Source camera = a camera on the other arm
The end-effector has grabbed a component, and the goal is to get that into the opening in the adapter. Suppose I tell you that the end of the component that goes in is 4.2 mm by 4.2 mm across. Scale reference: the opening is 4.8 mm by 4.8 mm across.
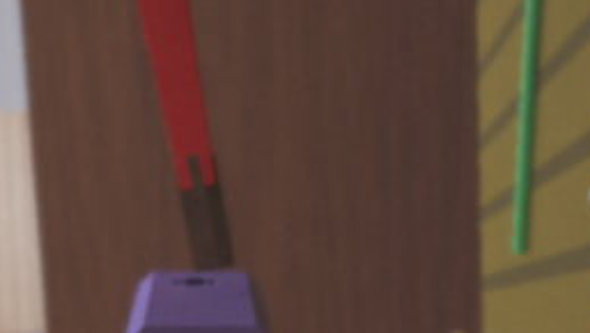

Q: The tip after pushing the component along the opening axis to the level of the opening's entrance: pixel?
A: (215, 289)

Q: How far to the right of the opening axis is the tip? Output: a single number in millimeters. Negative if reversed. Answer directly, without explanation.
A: 2.1

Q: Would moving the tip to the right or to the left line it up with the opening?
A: Left

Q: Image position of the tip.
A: (215, 268)

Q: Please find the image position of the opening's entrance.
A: (195, 281)

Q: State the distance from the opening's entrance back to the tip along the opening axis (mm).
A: 2.1 mm

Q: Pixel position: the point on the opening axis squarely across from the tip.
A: (194, 261)

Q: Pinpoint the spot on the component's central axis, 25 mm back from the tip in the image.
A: (166, 16)

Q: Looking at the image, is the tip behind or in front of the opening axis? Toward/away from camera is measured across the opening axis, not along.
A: In front

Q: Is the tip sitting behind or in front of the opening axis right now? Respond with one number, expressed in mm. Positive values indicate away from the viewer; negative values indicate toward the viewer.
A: -4.0

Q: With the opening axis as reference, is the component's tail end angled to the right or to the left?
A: Left

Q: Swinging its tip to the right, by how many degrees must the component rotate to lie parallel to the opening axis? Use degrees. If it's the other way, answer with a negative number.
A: -11

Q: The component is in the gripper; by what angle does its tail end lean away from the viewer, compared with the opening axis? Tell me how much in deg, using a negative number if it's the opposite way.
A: 14
